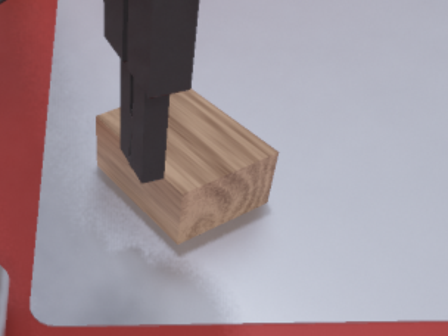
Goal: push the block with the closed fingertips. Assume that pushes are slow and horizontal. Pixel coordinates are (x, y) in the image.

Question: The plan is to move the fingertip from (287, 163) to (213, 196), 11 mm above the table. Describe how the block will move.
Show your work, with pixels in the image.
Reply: In the image, it goes mostly left.
The center of mass is at (181, 159). Projected to the push's height, it's at (180, 167).
The push's line passes below the center of mass.
Pushing left, below the center of mass, turns it clockwise.
Answer: It slides, and turns clockwise by about 30° (seen from above).
